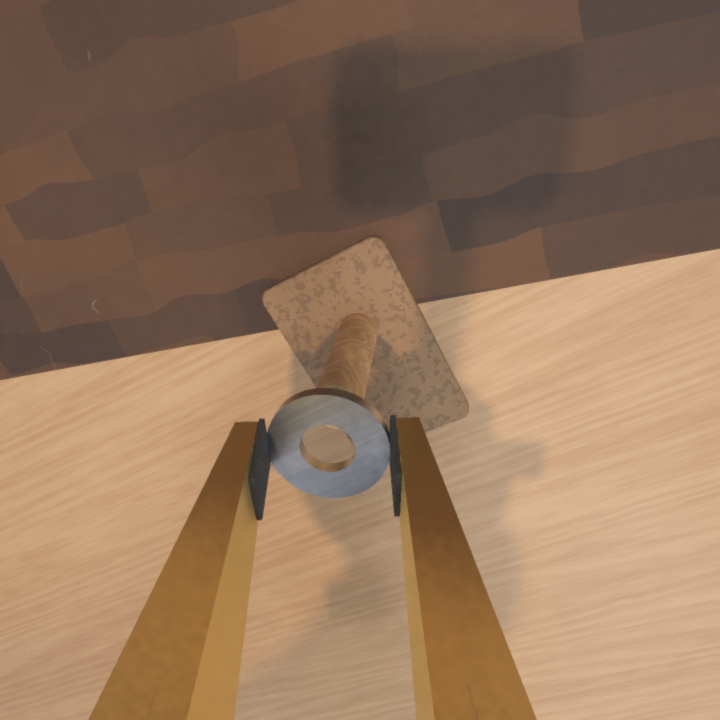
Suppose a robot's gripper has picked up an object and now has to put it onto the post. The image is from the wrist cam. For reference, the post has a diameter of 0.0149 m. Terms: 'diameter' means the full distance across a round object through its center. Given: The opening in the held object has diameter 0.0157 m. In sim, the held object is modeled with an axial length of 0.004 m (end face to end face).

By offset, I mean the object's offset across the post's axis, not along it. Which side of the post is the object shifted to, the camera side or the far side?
The far side, 5.5 mm.
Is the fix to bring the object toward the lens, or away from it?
Toward the lens, 5.5 mm.
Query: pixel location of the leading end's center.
(329, 440)
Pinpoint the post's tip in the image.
(336, 407)
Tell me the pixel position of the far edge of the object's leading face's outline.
(316, 485)
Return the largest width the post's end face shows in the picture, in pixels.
51
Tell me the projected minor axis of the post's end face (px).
43
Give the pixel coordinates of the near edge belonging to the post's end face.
(342, 386)
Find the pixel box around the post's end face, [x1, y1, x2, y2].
[311, 385, 361, 428]
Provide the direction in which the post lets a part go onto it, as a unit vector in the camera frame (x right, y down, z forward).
[0.11, -0.44, 0.89]
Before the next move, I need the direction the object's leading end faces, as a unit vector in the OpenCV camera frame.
[0.11, -0.44, 0.89]
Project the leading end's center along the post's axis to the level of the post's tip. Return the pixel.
(334, 423)
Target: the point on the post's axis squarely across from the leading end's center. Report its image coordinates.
(331, 423)
